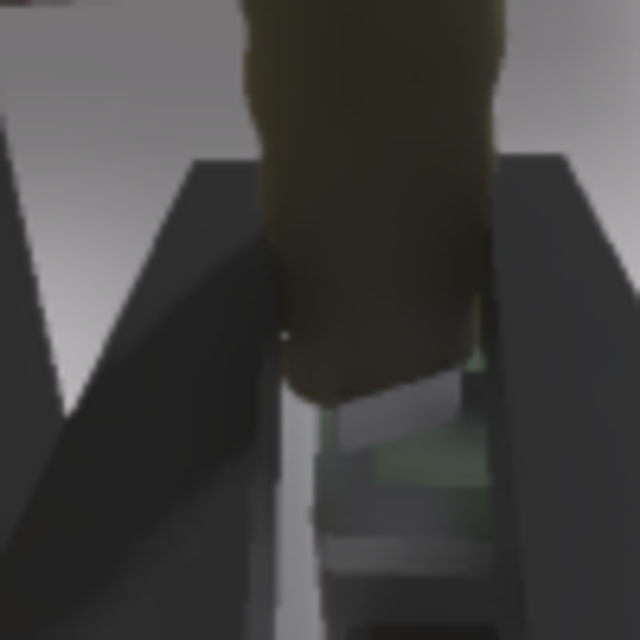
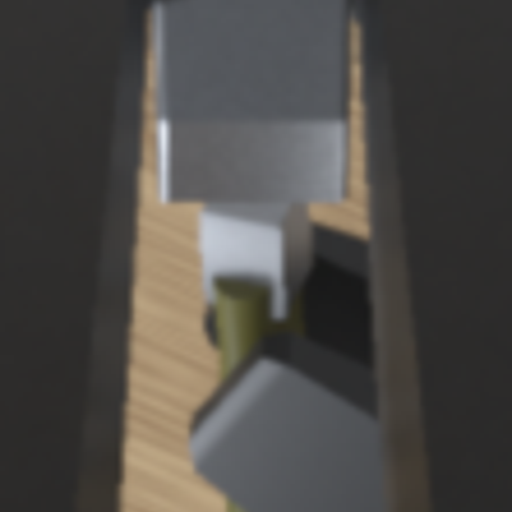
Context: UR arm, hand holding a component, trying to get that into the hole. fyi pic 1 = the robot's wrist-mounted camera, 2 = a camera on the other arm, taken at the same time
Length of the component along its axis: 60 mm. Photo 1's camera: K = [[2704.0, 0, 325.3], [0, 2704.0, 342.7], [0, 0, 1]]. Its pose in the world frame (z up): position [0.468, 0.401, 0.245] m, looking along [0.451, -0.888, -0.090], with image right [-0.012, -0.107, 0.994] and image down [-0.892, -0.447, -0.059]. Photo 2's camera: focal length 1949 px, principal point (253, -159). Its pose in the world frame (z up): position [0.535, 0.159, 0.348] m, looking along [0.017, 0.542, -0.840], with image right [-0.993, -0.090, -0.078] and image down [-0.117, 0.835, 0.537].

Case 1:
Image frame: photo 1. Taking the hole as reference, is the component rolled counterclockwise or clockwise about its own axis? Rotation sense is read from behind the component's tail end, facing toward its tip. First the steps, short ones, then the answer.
Across its tip, its midline runs from (325, 401) to (439, 366)
Matched to the hole, that would run from (322, 381) to (442, 386)
So it's rolled about 21° counterclockwise
=> Counterclockwise
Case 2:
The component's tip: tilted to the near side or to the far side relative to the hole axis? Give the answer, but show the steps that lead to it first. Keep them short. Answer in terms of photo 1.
If it were straight, the component would be seen about 20° from end-on
It's seen about 18° from end-on
Its tail end leans 20 - 18 = 2° to the near side, so its tip points to the far side
=> Far side
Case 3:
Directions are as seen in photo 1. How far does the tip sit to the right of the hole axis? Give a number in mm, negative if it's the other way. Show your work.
Tip at (382, 383), hole at (436, 426)
Gap along the axis ≈ 7.0 mm
Pushed straight in, it lands at (383, 425)
Its miss has a component of 52.9 px left
Scale that way ≈ 17.11 px/mm
Offset = 52.9 / 17.11 = 3.1 mm
=> -3.1
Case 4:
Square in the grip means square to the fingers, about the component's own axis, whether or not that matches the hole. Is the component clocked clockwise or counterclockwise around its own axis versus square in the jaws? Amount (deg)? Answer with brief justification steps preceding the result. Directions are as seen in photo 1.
Across its tip, its midline runs from (325, 401) to (439, 366)
Square in the fingers, that would run from (322, 384) to (442, 382)
So it's rolled about 17° counterclockwise
=> 17° counterclockwise
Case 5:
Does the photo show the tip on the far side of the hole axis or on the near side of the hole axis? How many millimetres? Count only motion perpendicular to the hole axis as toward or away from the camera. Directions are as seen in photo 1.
0.0 mm
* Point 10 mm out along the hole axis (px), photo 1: (438, 365)
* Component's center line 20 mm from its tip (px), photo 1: (379, 255)
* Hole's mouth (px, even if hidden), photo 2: (253, 144)
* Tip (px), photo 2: (254, 193)
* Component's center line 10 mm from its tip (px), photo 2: (259, 291)
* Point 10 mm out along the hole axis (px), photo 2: (253, 248)
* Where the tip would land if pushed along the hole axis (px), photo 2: (254, 120)
